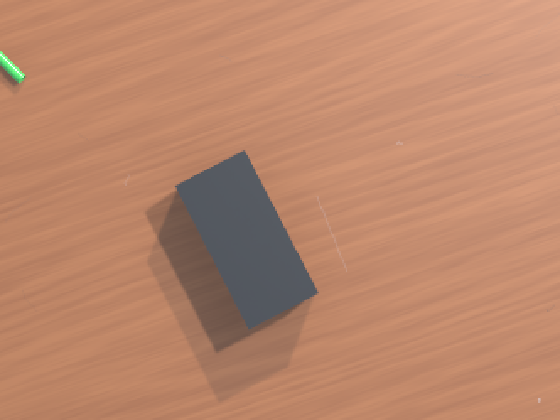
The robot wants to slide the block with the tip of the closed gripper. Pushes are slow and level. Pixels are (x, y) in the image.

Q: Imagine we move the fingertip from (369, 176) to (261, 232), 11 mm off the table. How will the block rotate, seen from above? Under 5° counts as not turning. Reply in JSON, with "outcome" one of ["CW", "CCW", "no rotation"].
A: {"outcome": "no rotation"}
